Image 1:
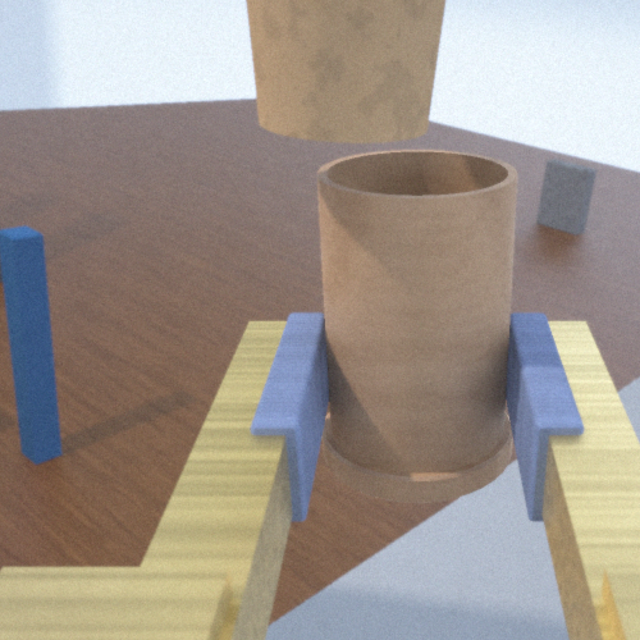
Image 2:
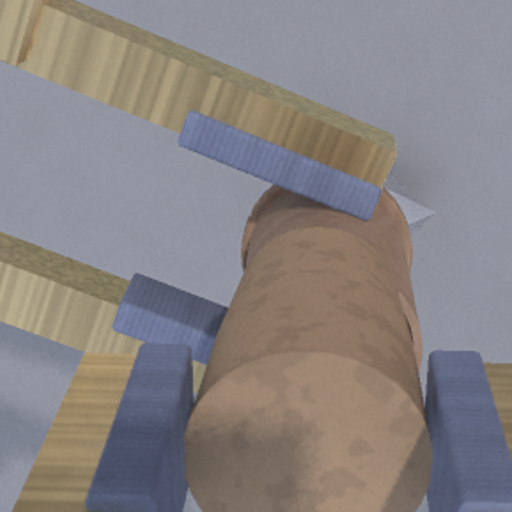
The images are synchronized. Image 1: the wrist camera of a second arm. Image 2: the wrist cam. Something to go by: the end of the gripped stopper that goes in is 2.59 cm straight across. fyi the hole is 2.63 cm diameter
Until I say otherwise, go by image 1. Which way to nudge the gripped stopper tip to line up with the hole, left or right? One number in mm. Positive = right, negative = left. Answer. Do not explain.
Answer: 10.1
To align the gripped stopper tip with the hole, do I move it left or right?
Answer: Right
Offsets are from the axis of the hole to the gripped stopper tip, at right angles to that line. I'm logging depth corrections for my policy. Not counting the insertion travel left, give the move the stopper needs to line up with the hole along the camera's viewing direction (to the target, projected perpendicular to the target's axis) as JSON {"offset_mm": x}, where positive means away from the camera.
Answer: {"offset_mm": 5.1}
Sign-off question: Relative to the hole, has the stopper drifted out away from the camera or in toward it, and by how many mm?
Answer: In toward the camera, 5.1 mm
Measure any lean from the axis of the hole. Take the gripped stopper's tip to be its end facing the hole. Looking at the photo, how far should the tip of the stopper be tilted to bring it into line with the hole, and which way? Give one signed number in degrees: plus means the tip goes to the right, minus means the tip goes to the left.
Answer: 3°
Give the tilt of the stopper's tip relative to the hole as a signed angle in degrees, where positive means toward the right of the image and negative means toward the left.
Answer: -3°
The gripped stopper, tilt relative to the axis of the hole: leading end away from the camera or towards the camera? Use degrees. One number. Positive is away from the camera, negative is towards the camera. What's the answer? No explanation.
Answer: 0
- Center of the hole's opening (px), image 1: (417, 171)
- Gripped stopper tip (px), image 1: (344, 124)
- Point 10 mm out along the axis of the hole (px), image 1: (417, 100)
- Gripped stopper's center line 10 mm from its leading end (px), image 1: (345, 46)
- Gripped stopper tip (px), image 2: (318, 302)
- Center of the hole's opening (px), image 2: (327, 351)
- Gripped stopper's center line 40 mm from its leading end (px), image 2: (308, 454)
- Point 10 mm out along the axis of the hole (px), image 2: (327, 380)
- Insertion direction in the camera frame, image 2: [-0.01, -0.45, 0.89]
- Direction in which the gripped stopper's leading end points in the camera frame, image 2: [0.02, -0.50, 0.87]
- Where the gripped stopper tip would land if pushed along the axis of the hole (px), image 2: (318, 282)
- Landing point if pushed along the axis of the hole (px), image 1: (346, 180)
